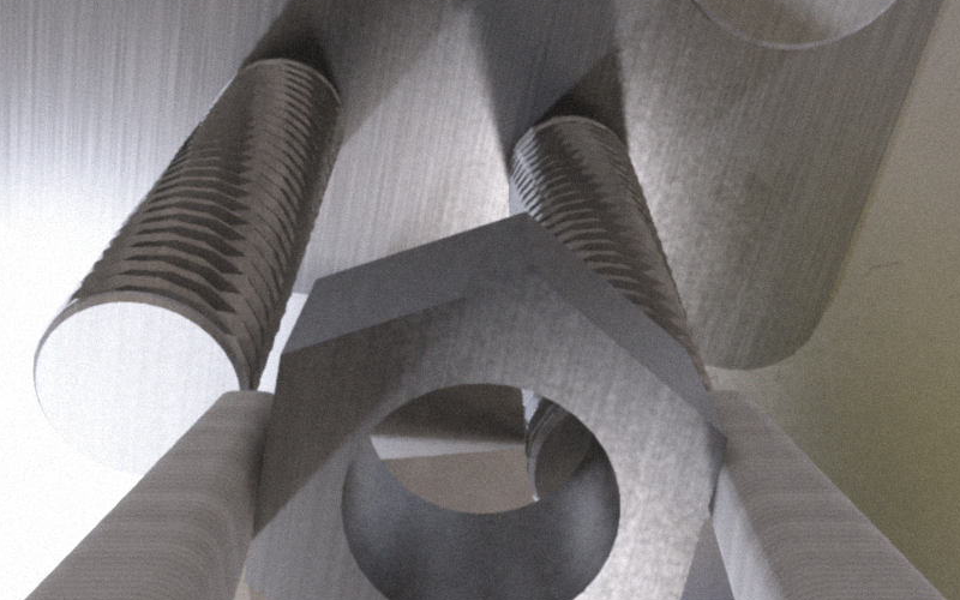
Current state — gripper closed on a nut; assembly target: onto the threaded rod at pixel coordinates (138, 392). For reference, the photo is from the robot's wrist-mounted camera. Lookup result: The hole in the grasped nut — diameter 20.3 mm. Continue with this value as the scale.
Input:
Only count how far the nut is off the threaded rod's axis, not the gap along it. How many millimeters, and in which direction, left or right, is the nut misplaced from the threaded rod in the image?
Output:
30 mm, right

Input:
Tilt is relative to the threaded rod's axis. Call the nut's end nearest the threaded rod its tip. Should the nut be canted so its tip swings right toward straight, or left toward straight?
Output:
Left

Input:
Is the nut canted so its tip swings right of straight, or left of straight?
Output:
Right

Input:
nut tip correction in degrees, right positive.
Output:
-2.5

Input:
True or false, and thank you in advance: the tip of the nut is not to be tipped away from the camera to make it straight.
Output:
True
